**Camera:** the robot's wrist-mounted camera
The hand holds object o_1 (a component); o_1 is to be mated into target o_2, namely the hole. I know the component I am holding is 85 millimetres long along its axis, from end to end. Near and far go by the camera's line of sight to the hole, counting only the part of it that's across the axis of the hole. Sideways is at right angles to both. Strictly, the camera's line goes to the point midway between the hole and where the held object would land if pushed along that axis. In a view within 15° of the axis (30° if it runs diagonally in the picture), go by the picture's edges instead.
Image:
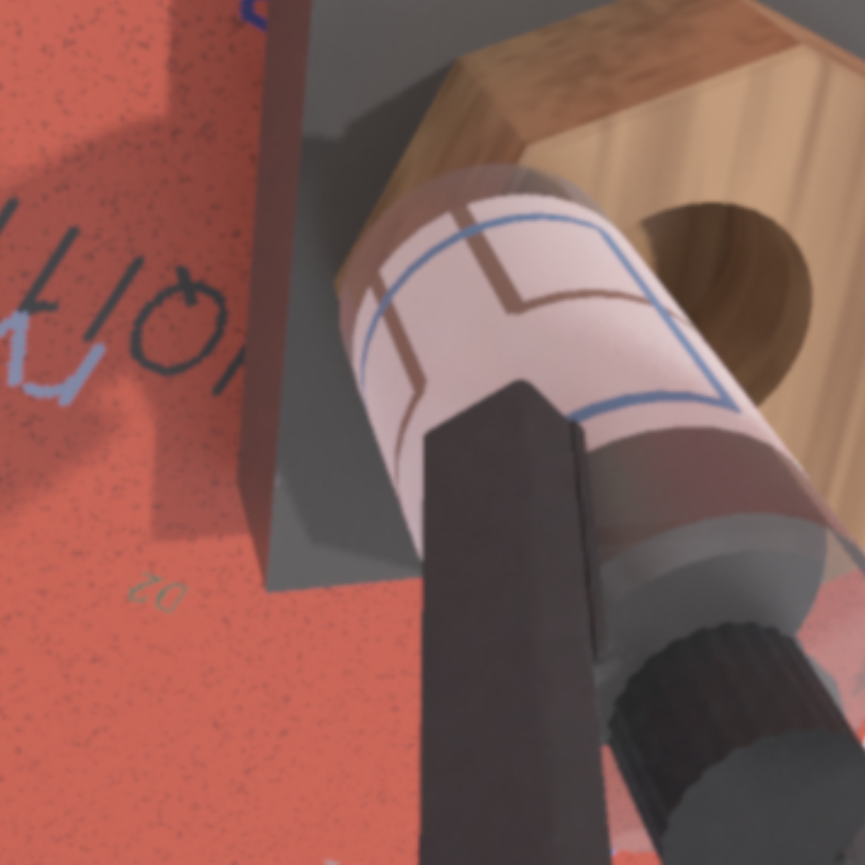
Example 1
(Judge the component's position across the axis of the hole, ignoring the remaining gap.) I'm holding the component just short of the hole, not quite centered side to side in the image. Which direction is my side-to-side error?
Leftward.
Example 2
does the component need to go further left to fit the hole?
no
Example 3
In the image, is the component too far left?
Yes
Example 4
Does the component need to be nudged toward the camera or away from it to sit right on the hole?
Away from it
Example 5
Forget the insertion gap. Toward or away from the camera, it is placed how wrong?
Too much toward the camera
